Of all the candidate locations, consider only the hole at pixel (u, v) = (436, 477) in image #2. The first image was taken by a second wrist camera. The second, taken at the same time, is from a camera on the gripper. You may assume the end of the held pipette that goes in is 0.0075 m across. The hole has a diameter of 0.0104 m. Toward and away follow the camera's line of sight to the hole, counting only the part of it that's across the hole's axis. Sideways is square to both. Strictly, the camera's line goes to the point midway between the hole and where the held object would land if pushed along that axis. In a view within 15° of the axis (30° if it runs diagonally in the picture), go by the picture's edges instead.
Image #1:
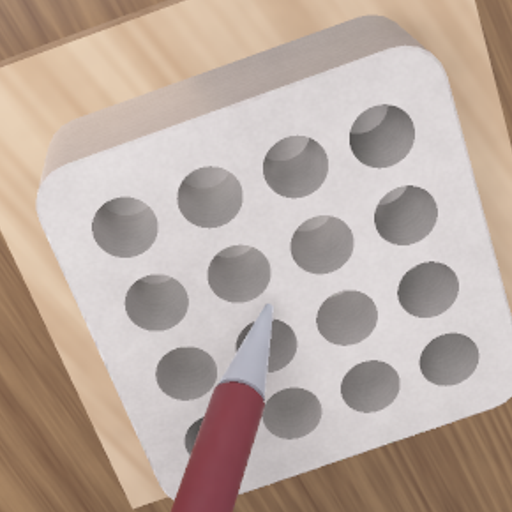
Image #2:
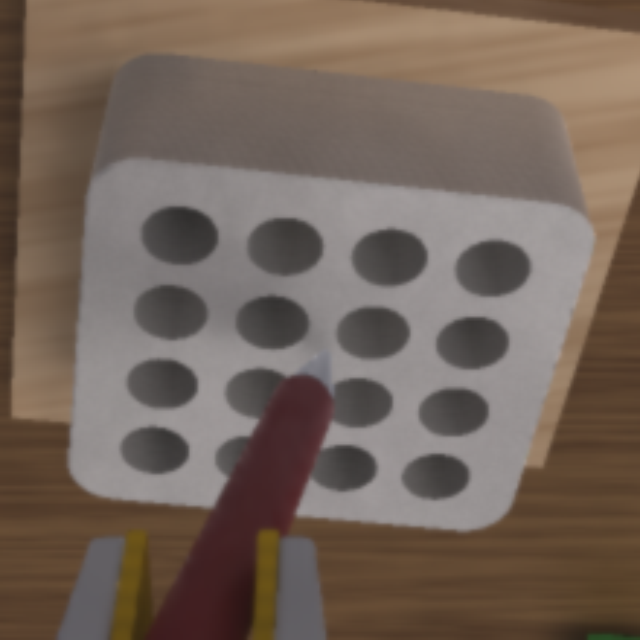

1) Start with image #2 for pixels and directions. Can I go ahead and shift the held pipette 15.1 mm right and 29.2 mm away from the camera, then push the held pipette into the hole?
Not yet. Tilt the held pipette's back end 7° right and 28° away from the camera, pivoting on its tip. Then make that move, and slide it straight in.
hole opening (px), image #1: (382, 136)
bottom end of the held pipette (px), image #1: (269, 306)
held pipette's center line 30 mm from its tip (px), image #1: (218, 459)
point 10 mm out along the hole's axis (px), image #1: (397, 157)
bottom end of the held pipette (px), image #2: (325, 354)
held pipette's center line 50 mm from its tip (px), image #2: (252, 517)
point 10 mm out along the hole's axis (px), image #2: (441, 535)
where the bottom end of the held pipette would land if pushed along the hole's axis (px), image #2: (325, 343)
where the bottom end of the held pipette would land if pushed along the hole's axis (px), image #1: (267, 300)
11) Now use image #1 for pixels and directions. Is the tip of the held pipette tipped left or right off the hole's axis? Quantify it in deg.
right, 27°
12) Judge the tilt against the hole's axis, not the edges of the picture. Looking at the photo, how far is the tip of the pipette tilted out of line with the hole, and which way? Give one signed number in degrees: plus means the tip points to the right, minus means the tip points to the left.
27°
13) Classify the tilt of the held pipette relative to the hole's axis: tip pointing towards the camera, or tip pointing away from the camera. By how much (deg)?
towards, 12°
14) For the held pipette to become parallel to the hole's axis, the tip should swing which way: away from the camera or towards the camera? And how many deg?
away, 12°
